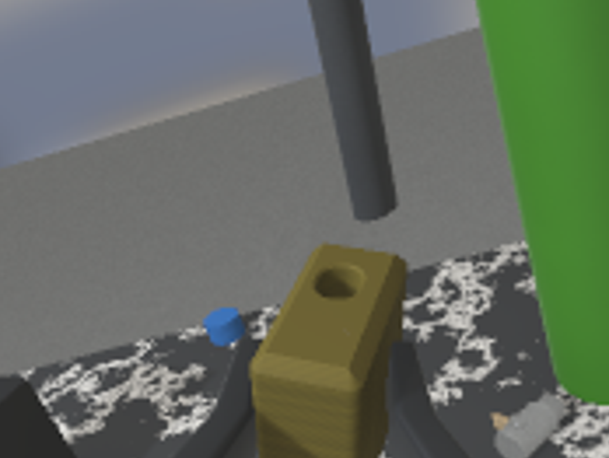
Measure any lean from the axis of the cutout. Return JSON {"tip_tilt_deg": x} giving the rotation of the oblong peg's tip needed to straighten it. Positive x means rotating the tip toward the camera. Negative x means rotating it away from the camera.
{"tip_tilt_deg": -7}
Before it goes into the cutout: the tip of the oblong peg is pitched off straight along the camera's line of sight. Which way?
Toward the lens
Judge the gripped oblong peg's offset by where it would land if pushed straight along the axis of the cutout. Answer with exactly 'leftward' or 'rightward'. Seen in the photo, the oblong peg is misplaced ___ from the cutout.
rightward
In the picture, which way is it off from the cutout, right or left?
right
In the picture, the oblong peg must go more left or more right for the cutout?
More left
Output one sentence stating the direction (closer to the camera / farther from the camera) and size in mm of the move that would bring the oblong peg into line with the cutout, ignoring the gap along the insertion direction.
Move it 4.2 mm closer to the camera.
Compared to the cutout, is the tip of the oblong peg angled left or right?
Right.
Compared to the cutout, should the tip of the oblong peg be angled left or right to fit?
Left.
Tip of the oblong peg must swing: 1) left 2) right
1
